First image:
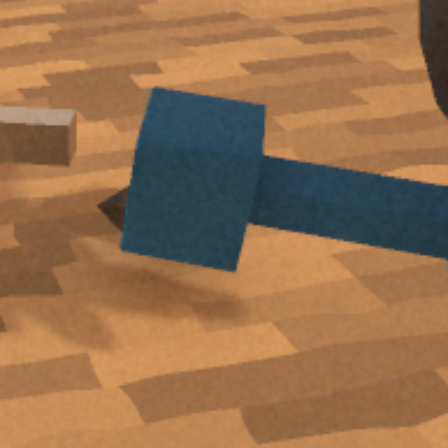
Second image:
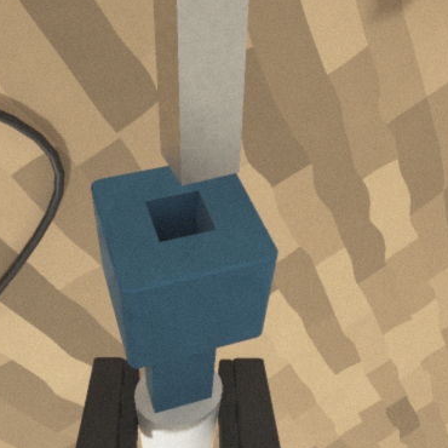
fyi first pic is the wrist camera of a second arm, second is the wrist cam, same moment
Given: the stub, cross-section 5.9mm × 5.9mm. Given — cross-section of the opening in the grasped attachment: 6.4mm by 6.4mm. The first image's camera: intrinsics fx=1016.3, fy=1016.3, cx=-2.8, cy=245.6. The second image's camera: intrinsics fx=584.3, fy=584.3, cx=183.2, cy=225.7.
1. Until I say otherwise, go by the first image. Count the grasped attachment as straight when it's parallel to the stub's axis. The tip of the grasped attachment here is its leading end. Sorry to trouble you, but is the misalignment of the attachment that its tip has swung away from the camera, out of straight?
No

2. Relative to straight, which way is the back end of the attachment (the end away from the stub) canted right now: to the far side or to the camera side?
Far side

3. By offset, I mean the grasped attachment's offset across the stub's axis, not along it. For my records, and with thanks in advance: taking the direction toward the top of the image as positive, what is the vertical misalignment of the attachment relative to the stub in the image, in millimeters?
-3 mm

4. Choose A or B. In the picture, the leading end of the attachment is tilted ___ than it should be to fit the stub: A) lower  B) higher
B

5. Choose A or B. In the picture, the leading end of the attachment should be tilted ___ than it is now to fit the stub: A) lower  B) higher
A
